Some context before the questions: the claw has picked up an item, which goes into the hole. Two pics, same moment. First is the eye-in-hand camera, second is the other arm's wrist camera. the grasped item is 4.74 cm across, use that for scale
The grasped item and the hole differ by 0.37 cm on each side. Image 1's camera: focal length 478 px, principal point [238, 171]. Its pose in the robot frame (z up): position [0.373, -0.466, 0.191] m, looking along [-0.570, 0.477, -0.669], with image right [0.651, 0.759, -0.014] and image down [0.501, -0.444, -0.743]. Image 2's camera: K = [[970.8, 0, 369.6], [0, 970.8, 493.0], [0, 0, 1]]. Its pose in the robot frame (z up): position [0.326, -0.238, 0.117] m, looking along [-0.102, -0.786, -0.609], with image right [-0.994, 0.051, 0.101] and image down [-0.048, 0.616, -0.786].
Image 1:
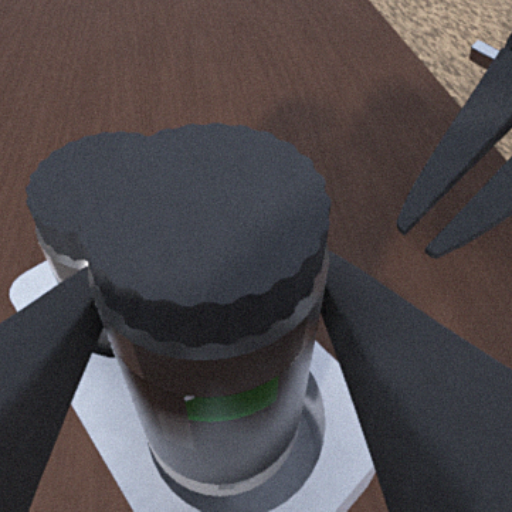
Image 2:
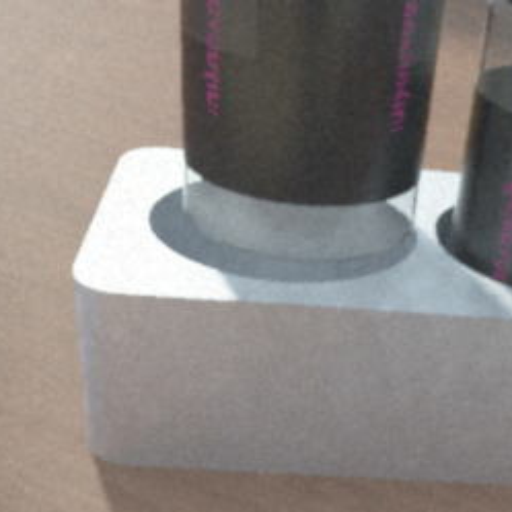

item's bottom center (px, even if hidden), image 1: [222, 408]
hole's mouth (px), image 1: [235, 411]
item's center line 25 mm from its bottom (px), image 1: [219, 370]
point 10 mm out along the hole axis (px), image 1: [235, 397]
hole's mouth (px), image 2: [284, 222]
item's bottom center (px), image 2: [300, 218]
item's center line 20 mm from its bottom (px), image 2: [305, 119]
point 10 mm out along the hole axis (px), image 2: [286, 174]
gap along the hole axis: 0 mm
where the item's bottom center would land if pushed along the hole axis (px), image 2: [300, 219]
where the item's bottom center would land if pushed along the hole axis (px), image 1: [222, 408]
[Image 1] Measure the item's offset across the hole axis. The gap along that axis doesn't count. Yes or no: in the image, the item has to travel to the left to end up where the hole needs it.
No
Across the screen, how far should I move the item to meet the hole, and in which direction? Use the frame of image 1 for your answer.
4 mm to the right
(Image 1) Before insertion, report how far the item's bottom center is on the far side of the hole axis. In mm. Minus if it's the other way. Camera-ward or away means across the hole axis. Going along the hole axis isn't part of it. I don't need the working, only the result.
+1
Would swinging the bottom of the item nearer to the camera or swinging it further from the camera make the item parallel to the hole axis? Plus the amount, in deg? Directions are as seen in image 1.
0 degrees
